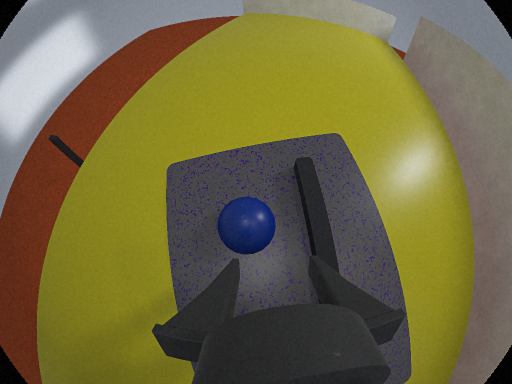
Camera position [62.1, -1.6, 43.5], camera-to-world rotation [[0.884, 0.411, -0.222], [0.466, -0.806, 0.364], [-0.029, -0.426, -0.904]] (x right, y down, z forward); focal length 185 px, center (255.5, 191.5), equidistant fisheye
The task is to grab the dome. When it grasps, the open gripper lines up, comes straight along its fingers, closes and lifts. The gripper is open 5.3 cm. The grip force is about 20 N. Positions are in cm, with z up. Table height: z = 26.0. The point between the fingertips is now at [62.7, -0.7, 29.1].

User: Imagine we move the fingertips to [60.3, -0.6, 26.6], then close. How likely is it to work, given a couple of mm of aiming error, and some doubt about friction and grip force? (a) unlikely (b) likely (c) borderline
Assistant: a
